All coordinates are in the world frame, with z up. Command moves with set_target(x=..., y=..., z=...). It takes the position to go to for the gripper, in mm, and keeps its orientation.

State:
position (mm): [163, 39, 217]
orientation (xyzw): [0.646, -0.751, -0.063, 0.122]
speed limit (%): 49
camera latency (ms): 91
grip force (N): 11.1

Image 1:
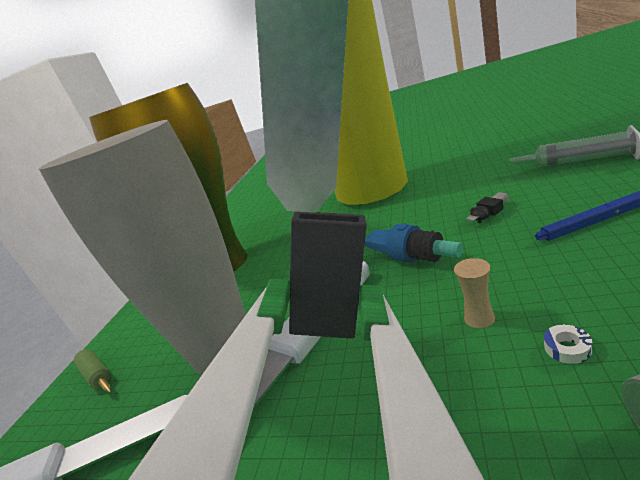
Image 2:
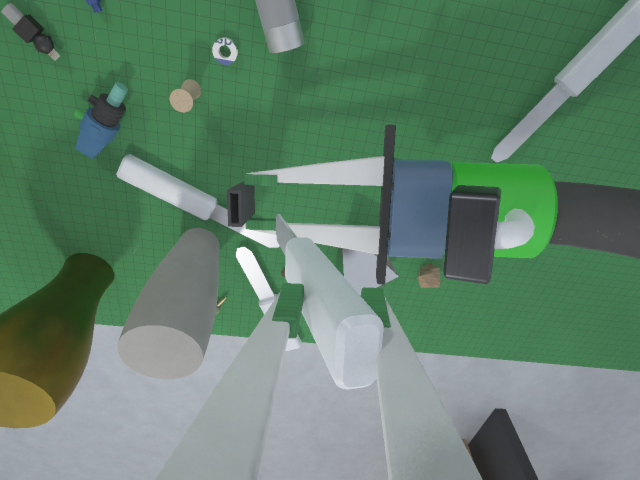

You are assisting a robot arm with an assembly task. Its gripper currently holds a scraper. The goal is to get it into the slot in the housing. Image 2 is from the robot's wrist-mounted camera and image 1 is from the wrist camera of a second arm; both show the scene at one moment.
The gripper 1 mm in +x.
set_target(x=164, y=39, z=217)
